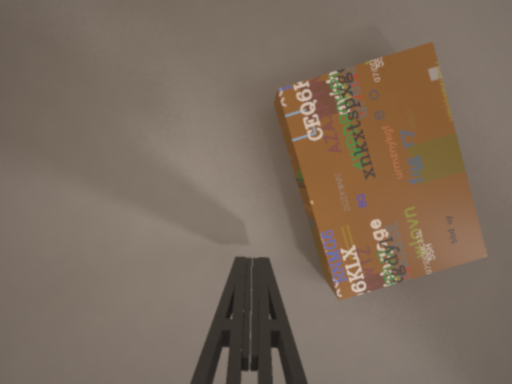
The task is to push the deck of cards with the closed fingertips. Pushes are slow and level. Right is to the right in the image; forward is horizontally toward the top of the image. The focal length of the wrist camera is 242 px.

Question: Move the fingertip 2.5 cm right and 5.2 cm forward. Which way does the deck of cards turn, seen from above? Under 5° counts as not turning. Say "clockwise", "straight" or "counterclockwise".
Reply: clockwise

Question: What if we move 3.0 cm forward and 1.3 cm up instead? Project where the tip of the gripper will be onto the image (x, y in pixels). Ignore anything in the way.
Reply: (251, 190)
